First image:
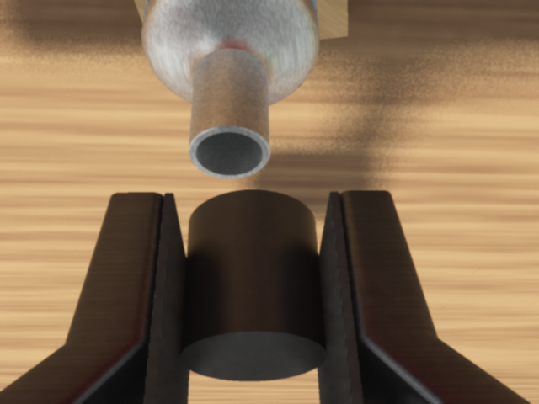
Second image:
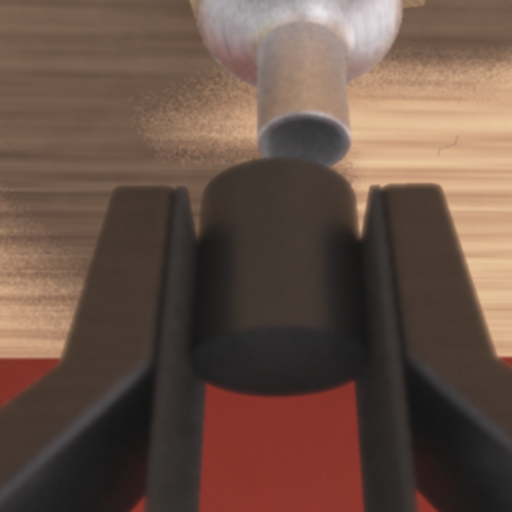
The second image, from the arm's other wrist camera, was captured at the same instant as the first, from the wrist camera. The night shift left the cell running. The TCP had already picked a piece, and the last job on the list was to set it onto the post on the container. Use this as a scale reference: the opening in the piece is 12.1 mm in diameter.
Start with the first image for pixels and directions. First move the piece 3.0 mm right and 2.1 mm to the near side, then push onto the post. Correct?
No. That move goes the wrong way. Shift the piece 3.0 mm left and 2.1 mm to the near side. Then push it straight on.
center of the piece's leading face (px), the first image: (252, 224)
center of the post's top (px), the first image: (229, 154)
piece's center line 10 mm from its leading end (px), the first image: (253, 297)
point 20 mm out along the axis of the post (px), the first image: (226, 291)
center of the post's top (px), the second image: (304, 145)
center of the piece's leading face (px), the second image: (279, 204)
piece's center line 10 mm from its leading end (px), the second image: (279, 290)
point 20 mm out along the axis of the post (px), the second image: (310, 304)
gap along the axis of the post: 9.7 mm
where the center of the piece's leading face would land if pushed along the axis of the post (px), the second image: (278, 132)
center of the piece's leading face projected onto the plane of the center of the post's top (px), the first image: (251, 164)
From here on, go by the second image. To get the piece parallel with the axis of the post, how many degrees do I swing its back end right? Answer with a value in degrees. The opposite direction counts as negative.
0
